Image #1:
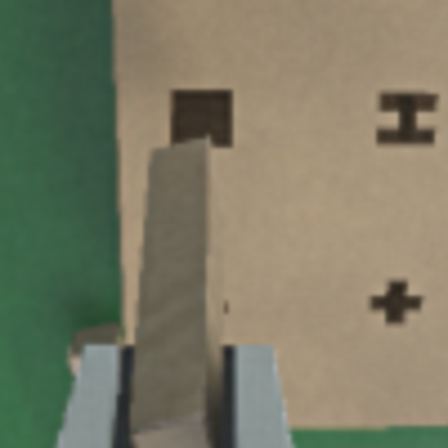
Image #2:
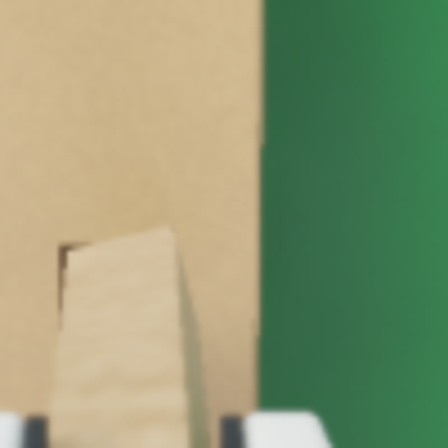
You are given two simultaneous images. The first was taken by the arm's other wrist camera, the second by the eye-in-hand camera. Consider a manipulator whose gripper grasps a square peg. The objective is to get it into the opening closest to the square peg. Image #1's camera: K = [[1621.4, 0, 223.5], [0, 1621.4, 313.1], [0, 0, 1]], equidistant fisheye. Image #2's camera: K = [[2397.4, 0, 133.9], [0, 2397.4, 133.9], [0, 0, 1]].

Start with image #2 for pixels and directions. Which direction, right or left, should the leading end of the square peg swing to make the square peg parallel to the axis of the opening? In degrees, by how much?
0 degrees

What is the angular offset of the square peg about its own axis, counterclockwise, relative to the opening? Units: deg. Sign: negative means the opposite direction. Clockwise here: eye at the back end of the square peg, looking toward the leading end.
+14

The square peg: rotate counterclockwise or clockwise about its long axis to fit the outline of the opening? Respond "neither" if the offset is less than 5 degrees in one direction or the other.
clockwise

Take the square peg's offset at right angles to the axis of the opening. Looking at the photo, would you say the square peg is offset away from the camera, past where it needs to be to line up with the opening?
No

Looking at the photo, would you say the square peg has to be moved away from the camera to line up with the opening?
Yes

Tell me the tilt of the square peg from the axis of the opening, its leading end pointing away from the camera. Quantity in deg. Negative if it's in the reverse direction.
+1

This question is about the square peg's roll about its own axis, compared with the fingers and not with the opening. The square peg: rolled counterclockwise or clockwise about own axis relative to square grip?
counterclockwise
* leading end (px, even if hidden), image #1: (187, 167)
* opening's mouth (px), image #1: (200, 118)
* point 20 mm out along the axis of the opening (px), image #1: (198, 183)
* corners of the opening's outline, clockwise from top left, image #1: (168, 90), (232, 90), (231, 147), (169, 147)
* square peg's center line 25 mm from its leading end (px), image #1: (183, 261)
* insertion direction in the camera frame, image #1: [0.00, -0.54, 0.84]
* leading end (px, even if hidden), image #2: (133, 287)
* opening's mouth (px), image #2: (113, 298)
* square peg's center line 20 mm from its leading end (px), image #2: (133, 359)
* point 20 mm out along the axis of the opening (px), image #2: (110, 374)
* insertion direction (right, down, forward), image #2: [0.00, -0.22, 0.98]
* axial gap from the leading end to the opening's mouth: 9 mm
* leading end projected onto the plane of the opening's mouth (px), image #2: (133, 257)
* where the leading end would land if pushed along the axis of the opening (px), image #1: (188, 140)

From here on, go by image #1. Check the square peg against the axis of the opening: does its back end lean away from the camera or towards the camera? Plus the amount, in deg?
1 degree away

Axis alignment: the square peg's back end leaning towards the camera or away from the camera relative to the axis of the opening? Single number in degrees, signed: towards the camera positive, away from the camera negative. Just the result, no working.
-1
